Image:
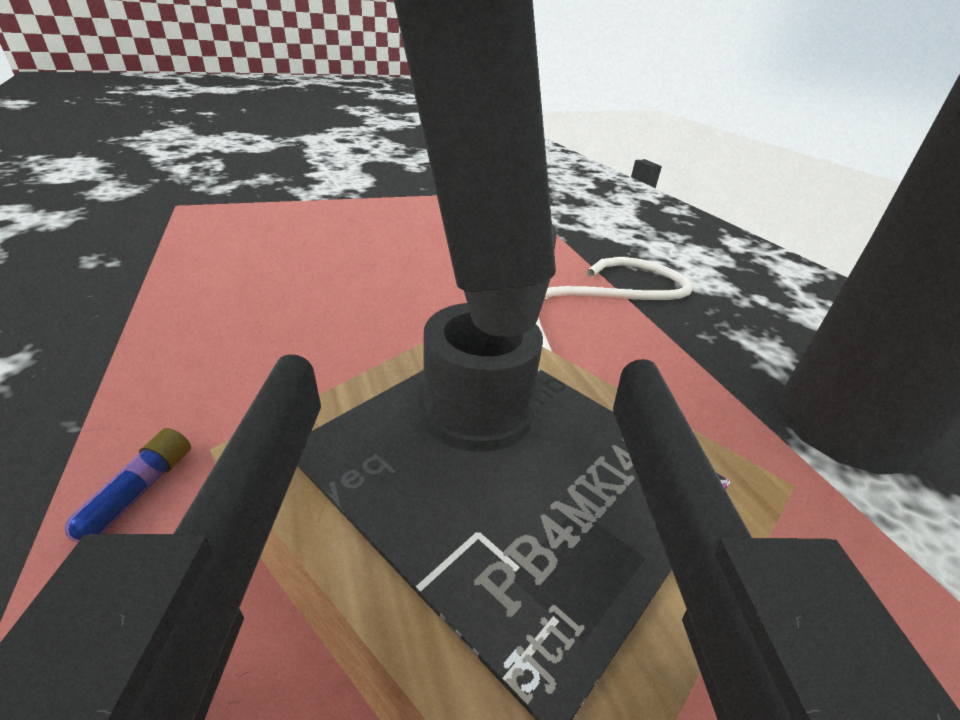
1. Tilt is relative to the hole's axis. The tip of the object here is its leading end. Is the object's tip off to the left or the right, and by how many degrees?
The right, 5.3°
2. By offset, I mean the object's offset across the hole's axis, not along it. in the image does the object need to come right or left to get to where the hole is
left
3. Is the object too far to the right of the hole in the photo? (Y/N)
Y
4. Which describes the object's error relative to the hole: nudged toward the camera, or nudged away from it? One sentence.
It's nudged toward the camera.
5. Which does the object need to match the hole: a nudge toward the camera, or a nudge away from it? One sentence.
It needs a nudge away from the camera.
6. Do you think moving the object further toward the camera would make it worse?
Yes
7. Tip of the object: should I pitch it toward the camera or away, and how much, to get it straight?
Toward, 4.9°
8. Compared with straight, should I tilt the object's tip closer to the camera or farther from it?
Closer to the camera.
